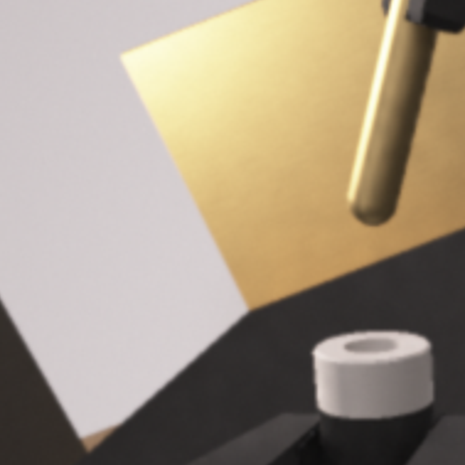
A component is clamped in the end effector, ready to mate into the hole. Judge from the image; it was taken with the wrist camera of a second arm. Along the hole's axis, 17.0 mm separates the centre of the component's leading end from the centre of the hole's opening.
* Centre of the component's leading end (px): [367, 224]
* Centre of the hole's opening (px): [372, 345]
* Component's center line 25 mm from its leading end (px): [410, 40]
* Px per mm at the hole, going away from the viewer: 1.8
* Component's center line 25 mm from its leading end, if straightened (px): [355, 32]
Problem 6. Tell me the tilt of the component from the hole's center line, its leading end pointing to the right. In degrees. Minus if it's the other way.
-16
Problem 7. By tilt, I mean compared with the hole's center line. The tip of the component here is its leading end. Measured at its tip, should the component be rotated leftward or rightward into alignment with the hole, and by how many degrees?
Rightward, 16°
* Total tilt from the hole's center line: 16 deg
